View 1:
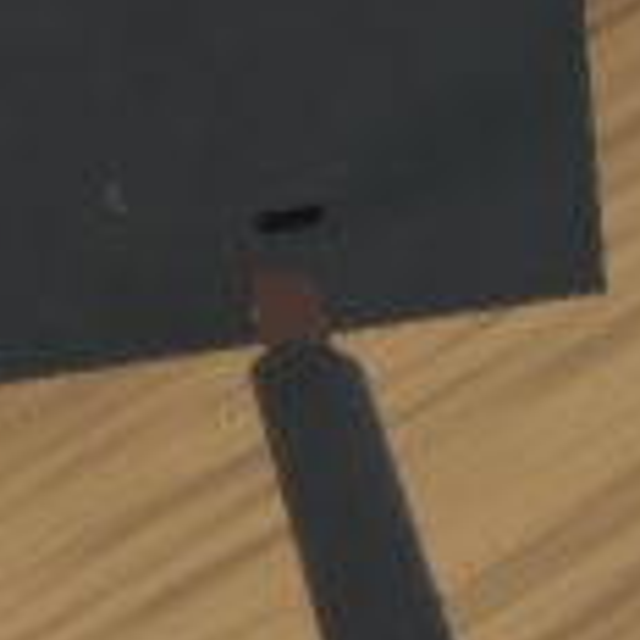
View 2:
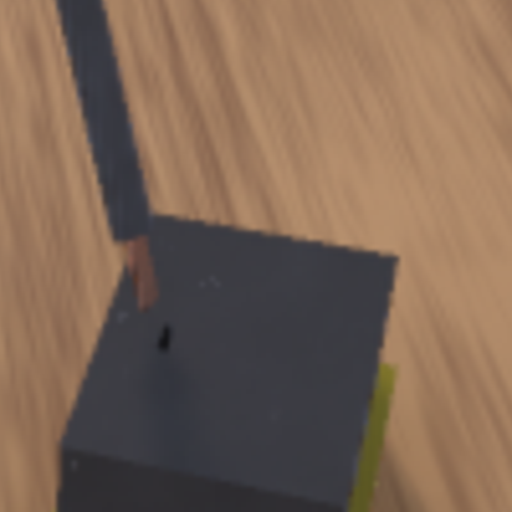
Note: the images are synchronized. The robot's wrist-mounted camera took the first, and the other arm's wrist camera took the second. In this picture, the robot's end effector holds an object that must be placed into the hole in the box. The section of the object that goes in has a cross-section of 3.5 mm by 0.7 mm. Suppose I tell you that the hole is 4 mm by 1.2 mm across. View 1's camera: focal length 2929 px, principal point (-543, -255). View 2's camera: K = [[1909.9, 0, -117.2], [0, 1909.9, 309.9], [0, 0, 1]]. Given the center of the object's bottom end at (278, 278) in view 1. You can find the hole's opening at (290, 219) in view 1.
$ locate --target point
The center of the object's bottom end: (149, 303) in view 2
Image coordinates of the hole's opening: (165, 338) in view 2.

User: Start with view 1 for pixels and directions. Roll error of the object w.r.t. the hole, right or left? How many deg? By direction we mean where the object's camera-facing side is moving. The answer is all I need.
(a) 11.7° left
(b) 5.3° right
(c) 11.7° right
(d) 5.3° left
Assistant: c

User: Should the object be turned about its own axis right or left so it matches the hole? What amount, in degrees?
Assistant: Left, 11.7°

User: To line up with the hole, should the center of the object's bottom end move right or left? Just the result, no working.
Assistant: Right

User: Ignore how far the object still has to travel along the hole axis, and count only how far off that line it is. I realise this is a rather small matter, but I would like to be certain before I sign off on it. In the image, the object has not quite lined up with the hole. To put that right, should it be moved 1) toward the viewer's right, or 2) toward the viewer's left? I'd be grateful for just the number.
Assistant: 1

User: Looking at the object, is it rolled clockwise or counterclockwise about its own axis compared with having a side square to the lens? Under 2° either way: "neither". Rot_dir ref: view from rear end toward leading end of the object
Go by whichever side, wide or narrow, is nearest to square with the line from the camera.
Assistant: Clockwise

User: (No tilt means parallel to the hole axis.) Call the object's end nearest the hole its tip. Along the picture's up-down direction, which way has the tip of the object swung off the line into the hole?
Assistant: Upward

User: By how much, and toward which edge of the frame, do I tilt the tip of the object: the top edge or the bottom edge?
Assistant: 18.9° toward the bottom edge

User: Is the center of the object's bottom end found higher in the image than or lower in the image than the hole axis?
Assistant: Lower

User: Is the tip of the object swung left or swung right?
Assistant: It's swung right.

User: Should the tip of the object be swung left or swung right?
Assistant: It should be swung left.
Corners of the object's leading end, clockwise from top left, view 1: (247, 268), (312, 276), (309, 287), (245, 279)
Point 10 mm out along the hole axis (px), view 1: (365, 269)
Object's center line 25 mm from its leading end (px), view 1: (372, 592)
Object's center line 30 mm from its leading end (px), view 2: (86, 32)
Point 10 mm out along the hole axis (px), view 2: (171, 266)
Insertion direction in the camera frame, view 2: [0.05, 0.73, 0.69]
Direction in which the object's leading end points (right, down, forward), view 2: [0.26, 0.87, 0.41]
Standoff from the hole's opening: 2.6 mm
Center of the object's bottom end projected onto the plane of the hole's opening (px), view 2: (148, 321)
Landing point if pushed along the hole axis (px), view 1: (260, 265)

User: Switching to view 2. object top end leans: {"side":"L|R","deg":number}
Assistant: {"side":"L","deg":15.0}

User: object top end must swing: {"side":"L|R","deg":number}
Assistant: {"side":"R","deg":15.0}
